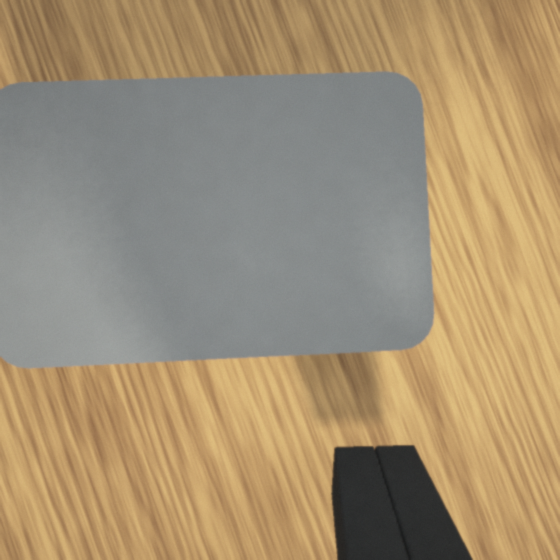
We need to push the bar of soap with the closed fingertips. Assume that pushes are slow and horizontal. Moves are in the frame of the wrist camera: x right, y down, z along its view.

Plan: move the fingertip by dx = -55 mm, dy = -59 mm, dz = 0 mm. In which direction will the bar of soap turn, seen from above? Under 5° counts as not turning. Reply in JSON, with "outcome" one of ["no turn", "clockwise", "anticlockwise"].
{"outcome": "clockwise"}
